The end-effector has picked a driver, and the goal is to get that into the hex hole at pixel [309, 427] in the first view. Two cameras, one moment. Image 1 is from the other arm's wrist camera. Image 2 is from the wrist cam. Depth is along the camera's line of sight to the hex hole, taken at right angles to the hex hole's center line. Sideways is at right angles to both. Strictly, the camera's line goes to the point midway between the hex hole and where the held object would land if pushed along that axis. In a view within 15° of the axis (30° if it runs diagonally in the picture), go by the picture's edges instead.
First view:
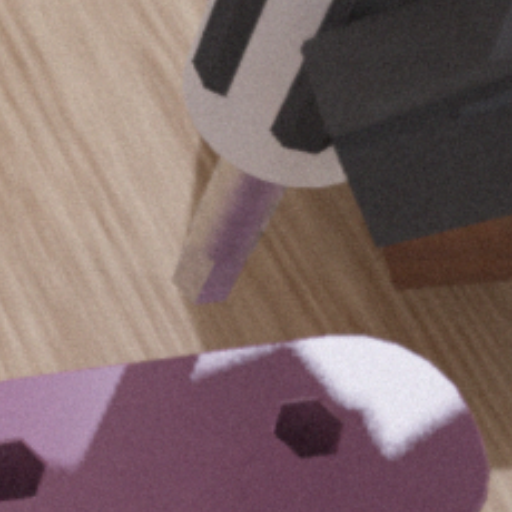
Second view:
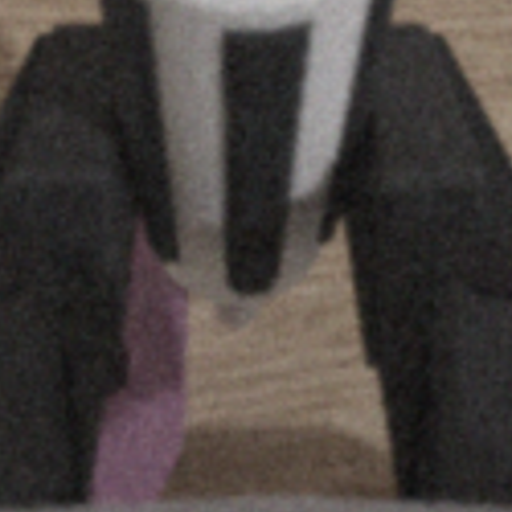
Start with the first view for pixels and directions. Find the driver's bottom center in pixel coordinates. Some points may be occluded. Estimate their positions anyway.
(201, 279)
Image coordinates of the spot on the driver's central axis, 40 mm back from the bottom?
(304, 66)
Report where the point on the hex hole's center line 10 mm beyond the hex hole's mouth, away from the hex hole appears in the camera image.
(333, 376)
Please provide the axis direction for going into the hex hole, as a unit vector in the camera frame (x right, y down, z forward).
[-0.02, 0.55, 0.84]
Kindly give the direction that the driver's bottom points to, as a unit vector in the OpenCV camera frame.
[-0.04, 0.44, 0.90]
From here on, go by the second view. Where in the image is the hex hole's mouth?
(105, 367)
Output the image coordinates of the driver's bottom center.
(236, 305)
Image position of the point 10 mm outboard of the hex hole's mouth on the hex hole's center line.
(108, 348)
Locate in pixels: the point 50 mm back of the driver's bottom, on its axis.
(239, 159)
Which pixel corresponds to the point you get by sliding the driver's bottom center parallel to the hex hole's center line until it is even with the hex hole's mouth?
(233, 313)
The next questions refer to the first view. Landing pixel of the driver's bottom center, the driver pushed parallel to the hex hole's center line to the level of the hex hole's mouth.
(194, 300)
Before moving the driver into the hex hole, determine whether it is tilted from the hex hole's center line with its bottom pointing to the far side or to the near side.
far side
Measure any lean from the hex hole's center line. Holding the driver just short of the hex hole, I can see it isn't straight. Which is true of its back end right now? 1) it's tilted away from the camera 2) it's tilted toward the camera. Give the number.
2
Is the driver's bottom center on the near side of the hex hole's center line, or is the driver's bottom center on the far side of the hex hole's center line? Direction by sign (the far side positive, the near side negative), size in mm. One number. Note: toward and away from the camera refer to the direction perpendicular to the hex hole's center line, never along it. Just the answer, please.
10.2
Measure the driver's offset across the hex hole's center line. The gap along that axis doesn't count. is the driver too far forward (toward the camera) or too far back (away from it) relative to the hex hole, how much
too far back, 10.2 mm
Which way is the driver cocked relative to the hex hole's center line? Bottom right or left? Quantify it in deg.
left, 4°
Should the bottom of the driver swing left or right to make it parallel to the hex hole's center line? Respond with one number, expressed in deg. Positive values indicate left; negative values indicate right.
-4
